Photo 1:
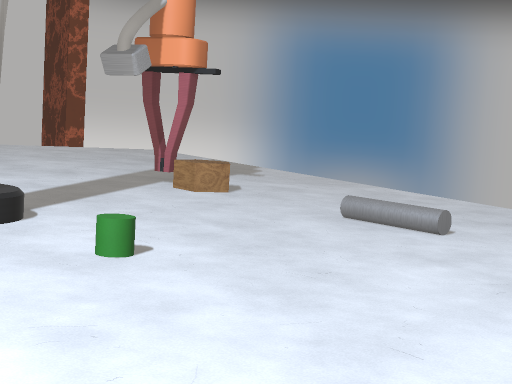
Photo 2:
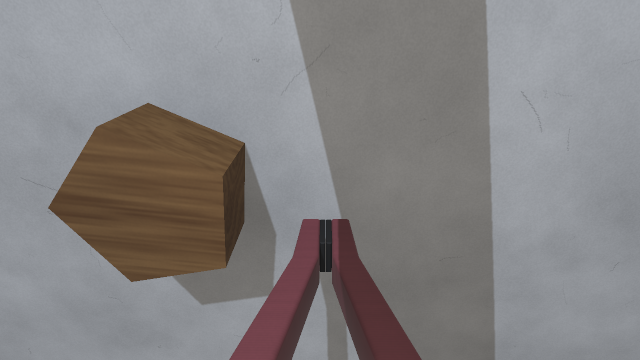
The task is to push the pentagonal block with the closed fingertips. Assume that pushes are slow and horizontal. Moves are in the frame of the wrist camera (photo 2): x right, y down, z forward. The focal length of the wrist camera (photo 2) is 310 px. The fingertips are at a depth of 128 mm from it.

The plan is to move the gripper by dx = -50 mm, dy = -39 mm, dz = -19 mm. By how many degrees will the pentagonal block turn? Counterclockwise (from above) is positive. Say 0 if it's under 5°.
41
